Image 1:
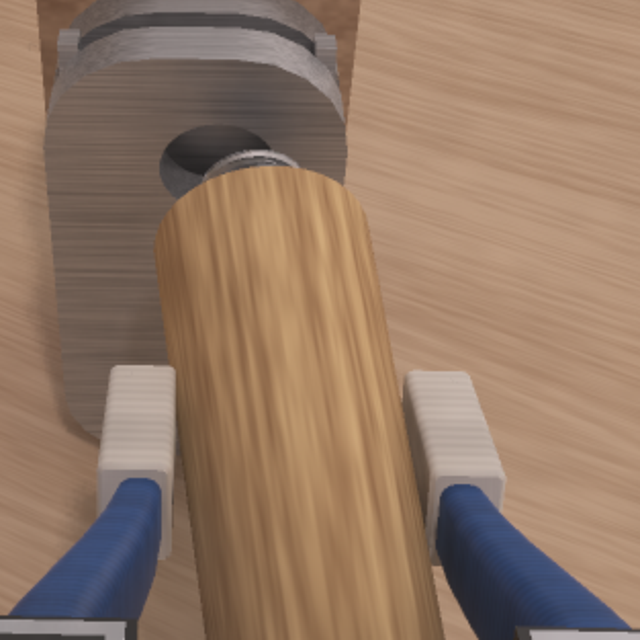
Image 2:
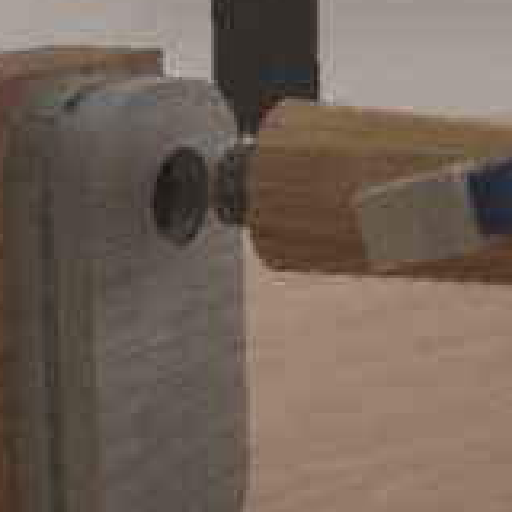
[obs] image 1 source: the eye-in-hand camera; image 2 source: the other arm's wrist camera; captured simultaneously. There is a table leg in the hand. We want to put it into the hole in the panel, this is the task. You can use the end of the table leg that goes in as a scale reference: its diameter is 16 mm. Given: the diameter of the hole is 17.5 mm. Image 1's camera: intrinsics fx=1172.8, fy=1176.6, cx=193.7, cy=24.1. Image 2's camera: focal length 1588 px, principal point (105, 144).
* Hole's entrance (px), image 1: (218, 169)
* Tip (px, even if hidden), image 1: (252, 187)
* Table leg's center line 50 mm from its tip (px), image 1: (304, 514)
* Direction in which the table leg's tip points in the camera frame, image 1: [-0.07, -0.59, 0.80]
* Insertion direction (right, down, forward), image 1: [0.02, -0.59, 0.81]
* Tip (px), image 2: (228, 180)
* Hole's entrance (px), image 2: (182, 196)
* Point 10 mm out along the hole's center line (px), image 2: (230, 202)
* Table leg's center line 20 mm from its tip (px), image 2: (335, 189)
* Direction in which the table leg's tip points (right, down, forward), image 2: [-0.84, -0.07, 0.54]
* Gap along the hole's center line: 6.5 mm
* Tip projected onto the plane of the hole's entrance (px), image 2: (197, 177)
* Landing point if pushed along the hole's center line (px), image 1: (251, 156)

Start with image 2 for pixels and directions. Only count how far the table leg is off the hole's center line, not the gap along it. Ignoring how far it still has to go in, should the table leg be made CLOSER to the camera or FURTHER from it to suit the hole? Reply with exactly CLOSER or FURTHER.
CLOSER

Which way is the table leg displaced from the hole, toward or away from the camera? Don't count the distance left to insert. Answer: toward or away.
away

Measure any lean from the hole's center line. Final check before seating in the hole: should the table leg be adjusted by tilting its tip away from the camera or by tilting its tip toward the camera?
It should be adjusted by tilting its tip 5° away from the camera.

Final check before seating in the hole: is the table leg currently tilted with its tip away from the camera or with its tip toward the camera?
It is tilted with its tip 5° toward the camera.
